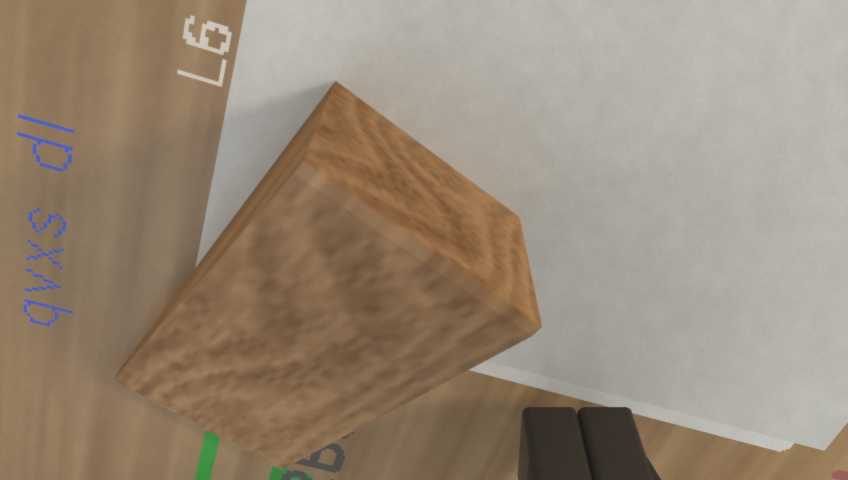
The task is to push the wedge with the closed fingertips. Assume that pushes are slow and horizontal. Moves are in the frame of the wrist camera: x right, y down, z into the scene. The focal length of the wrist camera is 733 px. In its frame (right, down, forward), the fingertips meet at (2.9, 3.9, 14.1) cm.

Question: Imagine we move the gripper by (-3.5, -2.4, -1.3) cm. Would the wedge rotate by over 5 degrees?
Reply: No.
